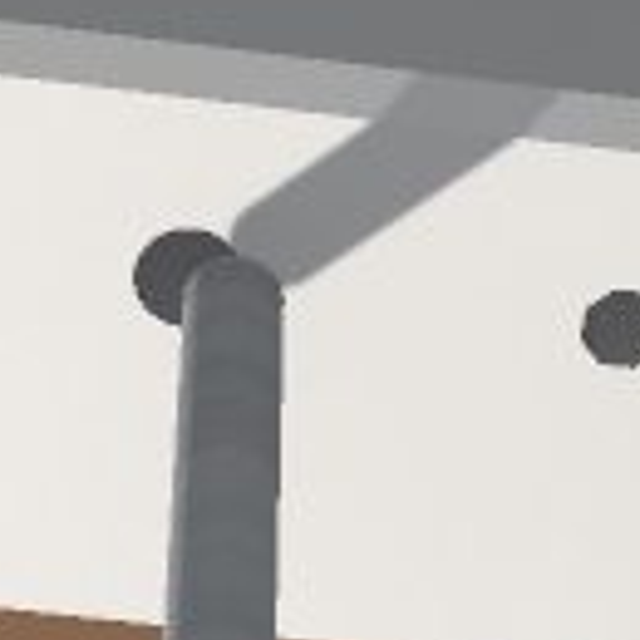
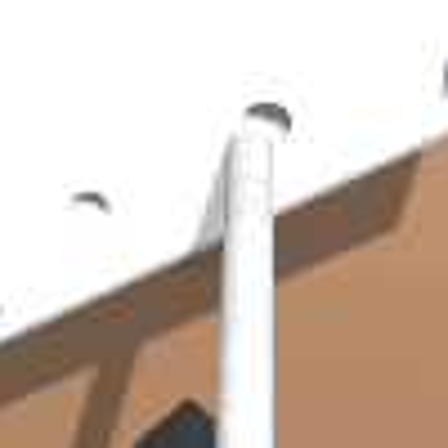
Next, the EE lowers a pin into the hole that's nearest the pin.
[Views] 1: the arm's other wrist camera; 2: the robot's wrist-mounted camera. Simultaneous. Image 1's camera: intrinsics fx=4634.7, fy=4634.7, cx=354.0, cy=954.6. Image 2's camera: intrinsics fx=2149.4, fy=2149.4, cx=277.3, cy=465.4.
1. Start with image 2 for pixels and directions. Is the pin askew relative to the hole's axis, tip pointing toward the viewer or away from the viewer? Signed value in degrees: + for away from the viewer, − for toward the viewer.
+2
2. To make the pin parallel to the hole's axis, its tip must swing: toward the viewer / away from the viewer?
toward
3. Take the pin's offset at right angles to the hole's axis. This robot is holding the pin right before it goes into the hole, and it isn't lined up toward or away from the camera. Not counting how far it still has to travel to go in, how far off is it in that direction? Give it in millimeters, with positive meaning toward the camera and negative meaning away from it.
-1.3 mm
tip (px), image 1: [234, 300]
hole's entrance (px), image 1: [188, 277]
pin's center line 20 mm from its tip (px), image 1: [223, 551]
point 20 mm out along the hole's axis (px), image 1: [189, 515]
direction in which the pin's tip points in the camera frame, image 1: [0.00, -0.60, 0.80]
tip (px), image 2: [250, 149]
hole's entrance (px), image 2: [266, 123]
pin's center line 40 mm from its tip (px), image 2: [244, 403]
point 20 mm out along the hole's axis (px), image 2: [262, 242]
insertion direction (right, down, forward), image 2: [0.01, -0.62, 0.78]
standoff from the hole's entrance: 2.4 mm
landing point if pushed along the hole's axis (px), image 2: [250, 135]
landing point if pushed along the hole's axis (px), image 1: [233, 273]
